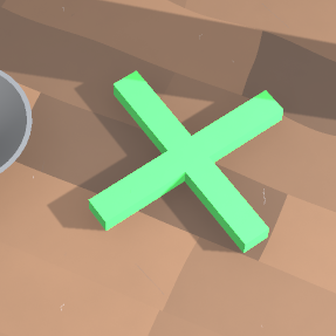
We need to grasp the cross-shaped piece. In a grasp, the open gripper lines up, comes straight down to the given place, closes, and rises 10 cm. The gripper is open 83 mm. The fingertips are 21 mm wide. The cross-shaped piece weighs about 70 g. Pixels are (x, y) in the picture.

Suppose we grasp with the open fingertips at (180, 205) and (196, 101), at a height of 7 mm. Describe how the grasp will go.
It's held firmly, and lifts cleanly.
